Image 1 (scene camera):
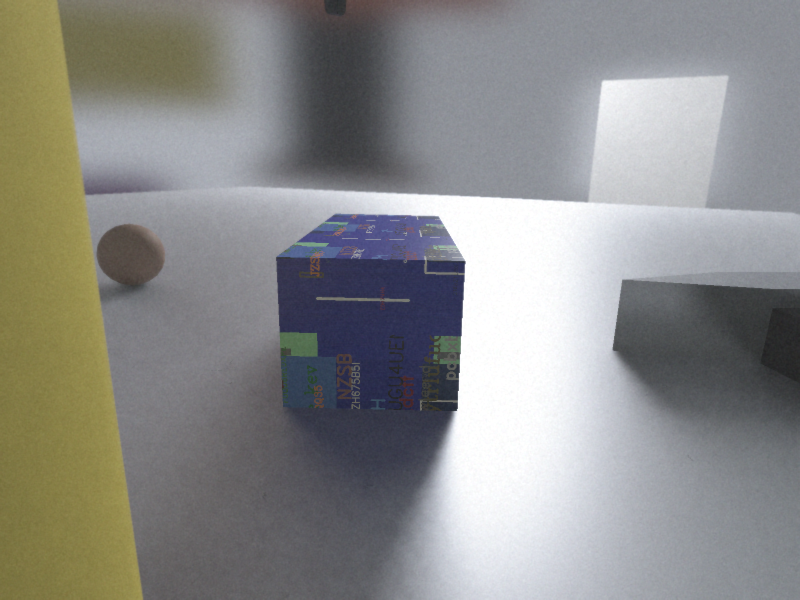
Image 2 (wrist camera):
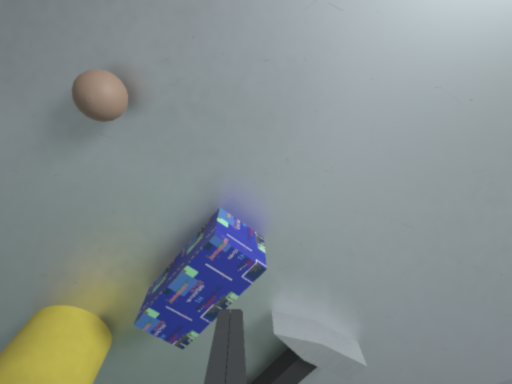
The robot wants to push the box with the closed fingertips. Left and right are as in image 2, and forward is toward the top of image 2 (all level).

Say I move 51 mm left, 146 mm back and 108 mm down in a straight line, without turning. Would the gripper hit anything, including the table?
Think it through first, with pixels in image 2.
Path of the gripper's tip: (230, 312) to (188, 335)
Height above the table: 137 mm to 29 mm
After 165 mm, a finger hits the box at (194, 333).
Answer: Yes
